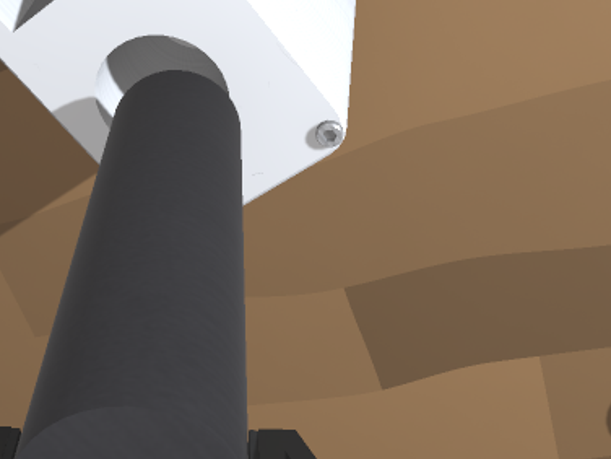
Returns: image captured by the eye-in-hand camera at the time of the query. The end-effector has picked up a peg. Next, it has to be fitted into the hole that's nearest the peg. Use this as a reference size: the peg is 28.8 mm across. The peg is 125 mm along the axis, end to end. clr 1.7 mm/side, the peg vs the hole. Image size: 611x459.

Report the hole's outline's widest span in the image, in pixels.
137 px
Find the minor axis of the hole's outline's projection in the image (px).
118 px
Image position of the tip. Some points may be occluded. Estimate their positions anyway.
x=176, y=132
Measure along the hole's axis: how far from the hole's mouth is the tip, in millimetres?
15.6 mm
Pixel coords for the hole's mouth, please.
x=161, y=98
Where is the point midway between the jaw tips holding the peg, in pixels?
x=135, y=450
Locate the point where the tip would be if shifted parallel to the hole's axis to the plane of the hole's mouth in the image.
x=187, y=98
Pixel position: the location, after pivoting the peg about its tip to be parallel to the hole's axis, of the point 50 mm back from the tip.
x=132, y=267
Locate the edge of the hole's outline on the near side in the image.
x=181, y=39
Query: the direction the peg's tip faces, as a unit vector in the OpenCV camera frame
[0.02, -0.44, 0.90]
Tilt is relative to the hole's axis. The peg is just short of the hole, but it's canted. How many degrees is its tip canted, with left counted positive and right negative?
+4°
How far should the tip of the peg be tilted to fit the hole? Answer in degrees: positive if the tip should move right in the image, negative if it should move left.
+4°
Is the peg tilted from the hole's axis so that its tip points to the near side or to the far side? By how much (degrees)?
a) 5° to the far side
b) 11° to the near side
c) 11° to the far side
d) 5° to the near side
c
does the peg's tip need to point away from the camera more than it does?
no
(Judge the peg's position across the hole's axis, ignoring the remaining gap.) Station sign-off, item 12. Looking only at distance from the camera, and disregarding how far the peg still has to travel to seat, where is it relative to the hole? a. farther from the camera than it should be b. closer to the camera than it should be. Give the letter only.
b
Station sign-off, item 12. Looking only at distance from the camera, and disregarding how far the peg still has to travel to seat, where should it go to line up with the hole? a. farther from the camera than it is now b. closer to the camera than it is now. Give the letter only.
a
